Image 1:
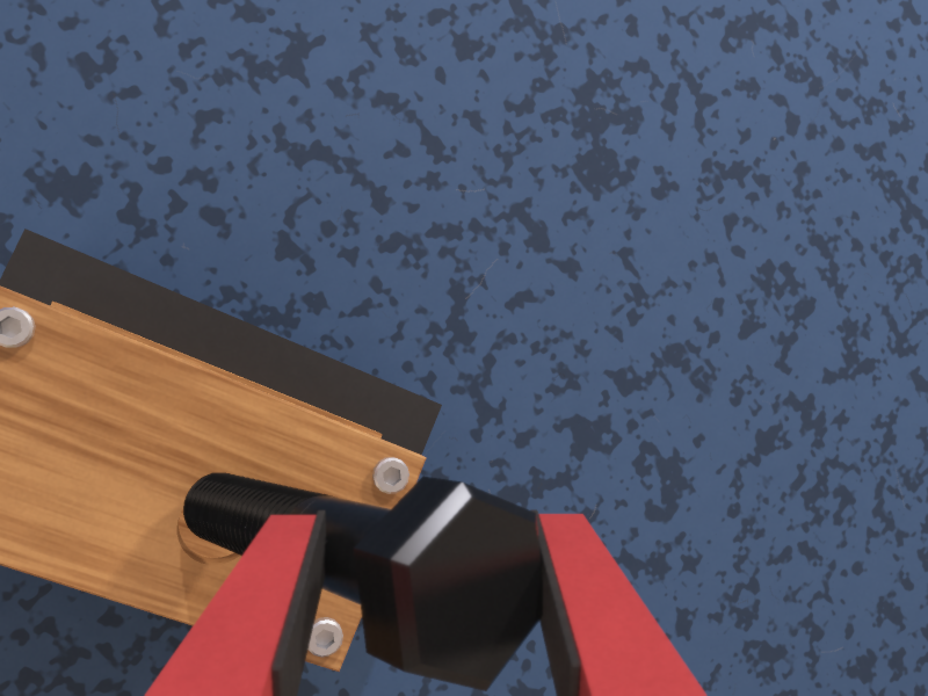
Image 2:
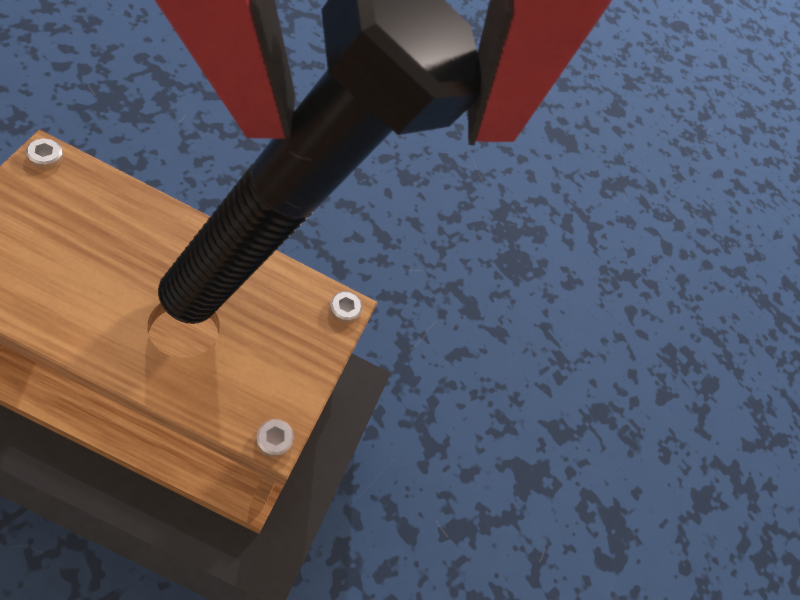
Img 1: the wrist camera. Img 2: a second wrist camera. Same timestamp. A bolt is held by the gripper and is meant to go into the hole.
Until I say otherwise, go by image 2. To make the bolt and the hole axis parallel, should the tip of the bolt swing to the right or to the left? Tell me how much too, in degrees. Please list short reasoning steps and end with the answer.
Tip at (187, 297)
50 mm back along its center line: (322, 144)
If it were straight, that would be at (191, 114)
The difference has a component of 133.2 px to the right
At about 7.41 px/mm, that's 133.2 / 7.41 = 18.0 mm
Its back end leans asin(18.0 / 50) = 21° that way, so its tip points to the left
Answer: 21° right
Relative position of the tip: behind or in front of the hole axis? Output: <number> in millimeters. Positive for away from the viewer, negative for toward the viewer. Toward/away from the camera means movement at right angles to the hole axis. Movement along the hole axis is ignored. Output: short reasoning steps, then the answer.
Tip at (187, 297), hole at (184, 325)
Gap along the axis ≈ 3.6 mm
Pushed straight in, it lands at (186, 306)
Its miss has a component of 19.9 px away from the viewer
Scale that way ≈ 4.56 px/mm
Offset = 19.9 / 4.56 = 4.4 mm
Answer: 4.4
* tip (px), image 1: (215, 506)
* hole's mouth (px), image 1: (216, 527)
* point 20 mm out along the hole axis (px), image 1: (214, 554)
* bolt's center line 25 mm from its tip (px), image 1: (276, 525)
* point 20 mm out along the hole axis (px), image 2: (185, 273)
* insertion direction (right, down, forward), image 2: [-0.27, 0.48, 0.84]
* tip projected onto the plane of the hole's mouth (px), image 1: (216, 502)
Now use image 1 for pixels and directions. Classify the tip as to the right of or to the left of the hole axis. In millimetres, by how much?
0.1 mm left
